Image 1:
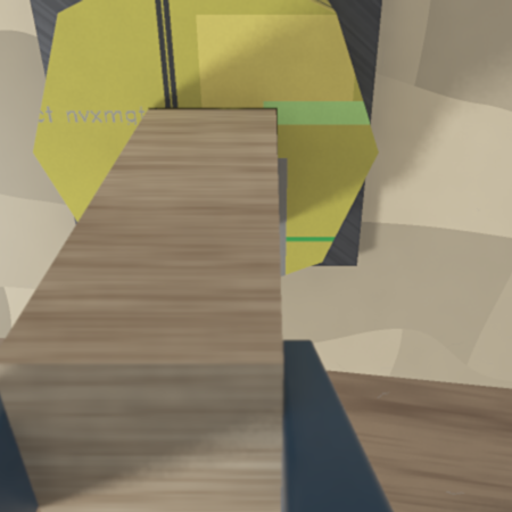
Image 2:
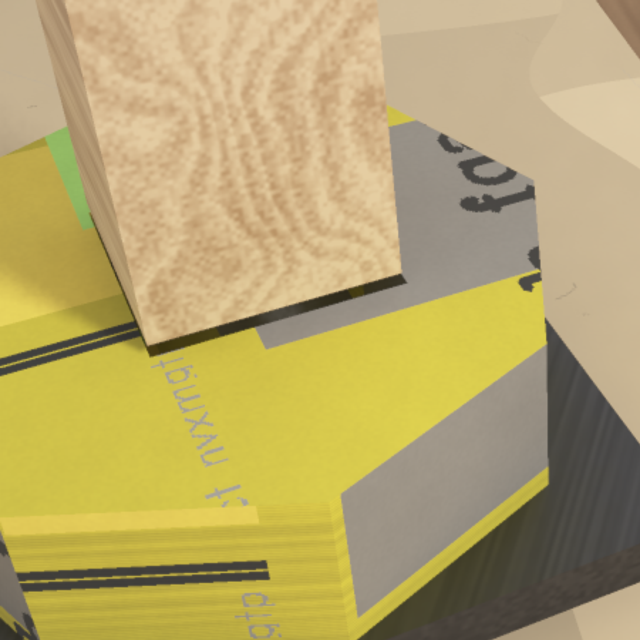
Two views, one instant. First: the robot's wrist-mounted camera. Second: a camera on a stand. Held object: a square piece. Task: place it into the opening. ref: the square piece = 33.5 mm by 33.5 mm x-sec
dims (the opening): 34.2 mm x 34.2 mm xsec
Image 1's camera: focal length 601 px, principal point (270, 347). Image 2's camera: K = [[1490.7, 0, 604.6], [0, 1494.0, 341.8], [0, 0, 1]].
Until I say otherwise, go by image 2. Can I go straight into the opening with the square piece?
Yes. It's lined up and straight, so slide it straight in.
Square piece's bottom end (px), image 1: (215, 172)
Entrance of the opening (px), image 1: (216, 171)
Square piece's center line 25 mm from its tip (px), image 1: (207, 208)
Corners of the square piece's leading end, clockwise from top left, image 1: (147, 109), (276, 109), (275, 228), (161, 228)
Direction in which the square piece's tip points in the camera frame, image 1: [0.00, -0.59, 0.81]
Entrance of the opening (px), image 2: (243, 247)
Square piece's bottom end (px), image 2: (240, 237)
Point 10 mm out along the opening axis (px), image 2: (233, 186)
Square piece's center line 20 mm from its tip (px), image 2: (217, 110)
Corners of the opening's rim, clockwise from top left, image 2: (88, 212), (322, 153), (407, 283), (149, 357)
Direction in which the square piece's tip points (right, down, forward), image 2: [-0.02, 0.76, 0.65]
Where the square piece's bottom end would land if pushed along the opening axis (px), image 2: (242, 248)
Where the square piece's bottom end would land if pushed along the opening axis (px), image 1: (215, 170)

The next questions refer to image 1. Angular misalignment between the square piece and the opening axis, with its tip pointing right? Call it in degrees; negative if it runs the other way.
0
